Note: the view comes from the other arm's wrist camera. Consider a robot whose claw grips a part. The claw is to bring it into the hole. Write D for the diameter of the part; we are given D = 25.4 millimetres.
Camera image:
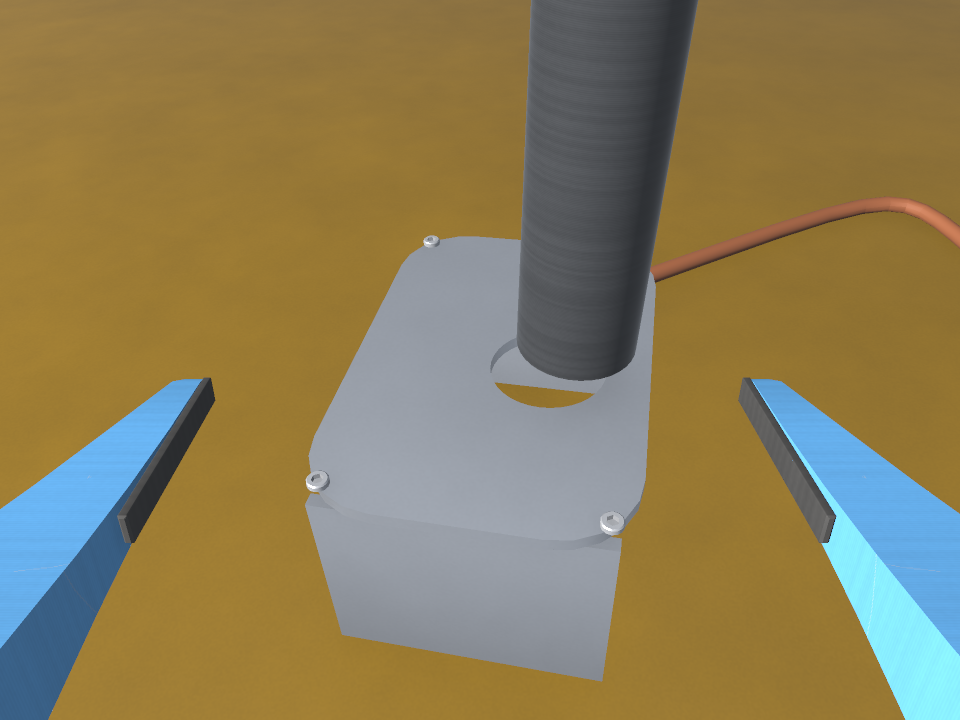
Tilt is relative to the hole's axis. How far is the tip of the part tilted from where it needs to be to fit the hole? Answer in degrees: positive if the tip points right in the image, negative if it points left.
-2°
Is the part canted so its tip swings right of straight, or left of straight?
Left
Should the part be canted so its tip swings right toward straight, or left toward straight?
Right
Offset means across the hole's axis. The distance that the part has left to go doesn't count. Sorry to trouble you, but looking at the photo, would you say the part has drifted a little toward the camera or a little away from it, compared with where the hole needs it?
toward
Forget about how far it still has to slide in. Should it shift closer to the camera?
No
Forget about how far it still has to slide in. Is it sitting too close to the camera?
Yes
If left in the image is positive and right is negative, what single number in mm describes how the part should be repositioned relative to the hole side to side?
+5.8 mm
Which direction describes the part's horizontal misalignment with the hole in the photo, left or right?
Right
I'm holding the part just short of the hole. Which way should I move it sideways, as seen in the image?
Left.
